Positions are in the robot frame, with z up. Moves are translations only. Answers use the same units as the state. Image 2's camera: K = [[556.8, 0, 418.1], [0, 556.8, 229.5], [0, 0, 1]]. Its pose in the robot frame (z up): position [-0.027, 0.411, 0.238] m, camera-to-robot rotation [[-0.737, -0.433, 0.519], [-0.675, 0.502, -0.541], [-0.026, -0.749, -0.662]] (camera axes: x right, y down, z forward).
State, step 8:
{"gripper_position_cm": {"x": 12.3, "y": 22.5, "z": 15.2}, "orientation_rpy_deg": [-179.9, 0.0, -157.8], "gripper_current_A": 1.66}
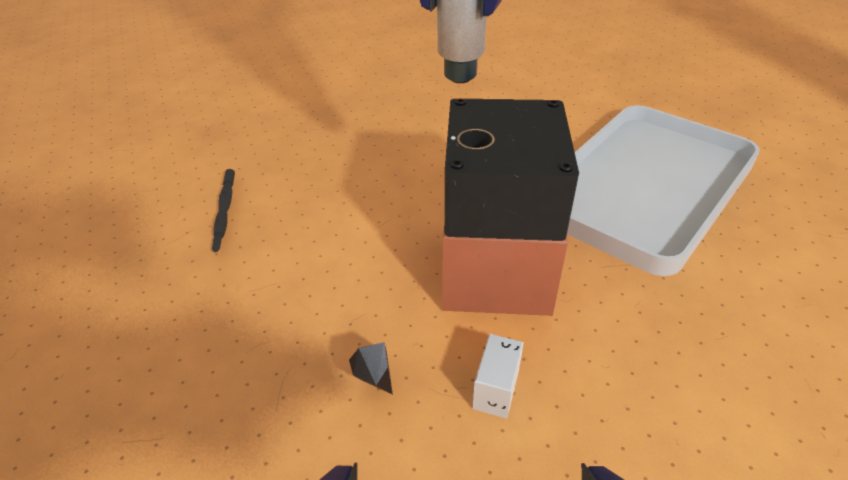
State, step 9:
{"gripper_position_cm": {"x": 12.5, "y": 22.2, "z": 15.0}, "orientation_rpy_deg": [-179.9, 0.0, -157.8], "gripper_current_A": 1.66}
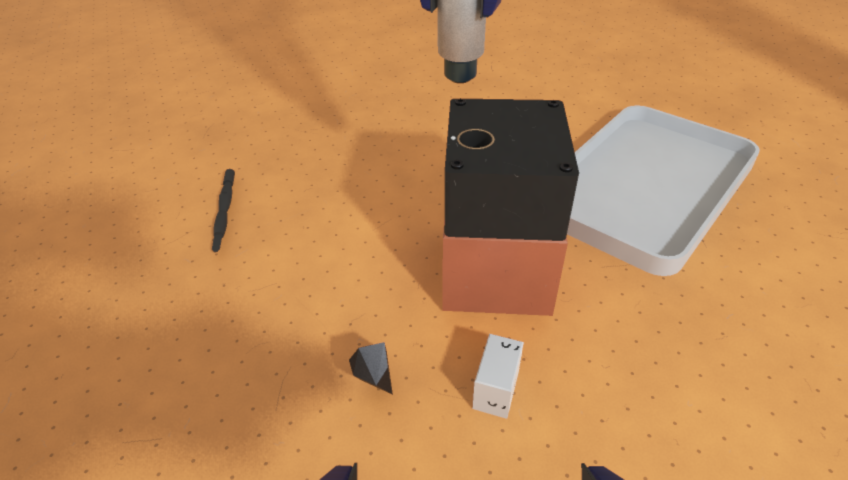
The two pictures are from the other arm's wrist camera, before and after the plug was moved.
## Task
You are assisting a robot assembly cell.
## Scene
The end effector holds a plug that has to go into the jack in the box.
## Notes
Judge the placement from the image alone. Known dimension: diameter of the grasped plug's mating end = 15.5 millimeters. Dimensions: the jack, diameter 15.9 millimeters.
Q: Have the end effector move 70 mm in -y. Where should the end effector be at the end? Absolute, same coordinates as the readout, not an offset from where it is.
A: {"x": 12.5, "y": 15.2, "z": 15.0}
